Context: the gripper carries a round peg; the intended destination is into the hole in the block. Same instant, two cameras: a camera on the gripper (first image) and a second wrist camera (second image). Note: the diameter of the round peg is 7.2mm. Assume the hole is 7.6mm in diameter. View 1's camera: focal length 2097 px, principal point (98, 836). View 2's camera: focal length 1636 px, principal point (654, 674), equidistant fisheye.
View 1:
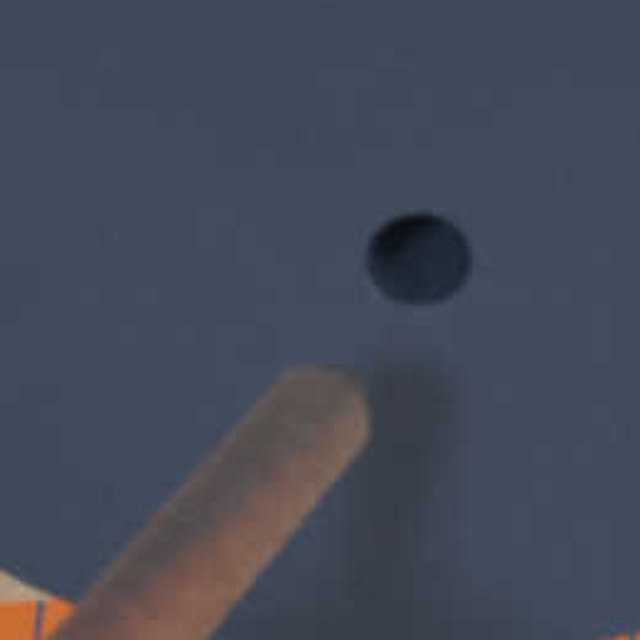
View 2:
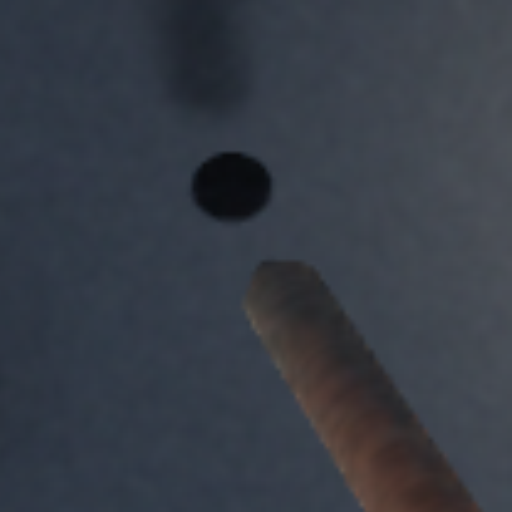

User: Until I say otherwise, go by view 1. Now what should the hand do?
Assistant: Swing the round peg's rear end 20° right, pivoting on its tip. Shift the round peg 3.9 mm right. Then slide it straight in.
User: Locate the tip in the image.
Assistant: (346, 382)
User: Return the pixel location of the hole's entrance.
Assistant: (418, 263)
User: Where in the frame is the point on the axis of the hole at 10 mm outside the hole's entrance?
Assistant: (409, 340)
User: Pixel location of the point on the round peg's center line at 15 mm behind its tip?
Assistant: (248, 496)
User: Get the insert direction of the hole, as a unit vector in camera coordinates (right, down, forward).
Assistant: [0.16, -0.72, 0.68]
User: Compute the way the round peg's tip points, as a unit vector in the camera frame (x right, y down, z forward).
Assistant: [0.49, -0.62, 0.62]
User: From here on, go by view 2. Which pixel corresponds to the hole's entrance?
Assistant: (231, 188)
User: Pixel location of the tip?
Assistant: (267, 272)
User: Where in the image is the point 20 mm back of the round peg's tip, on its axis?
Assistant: (349, 398)
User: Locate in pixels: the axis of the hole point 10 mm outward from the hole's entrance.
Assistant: (226, 243)
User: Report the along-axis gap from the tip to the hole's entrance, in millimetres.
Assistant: 15.7
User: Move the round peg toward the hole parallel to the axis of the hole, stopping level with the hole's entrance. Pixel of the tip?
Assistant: (272, 182)
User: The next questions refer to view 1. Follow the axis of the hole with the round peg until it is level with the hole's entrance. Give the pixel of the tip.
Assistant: (363, 259)
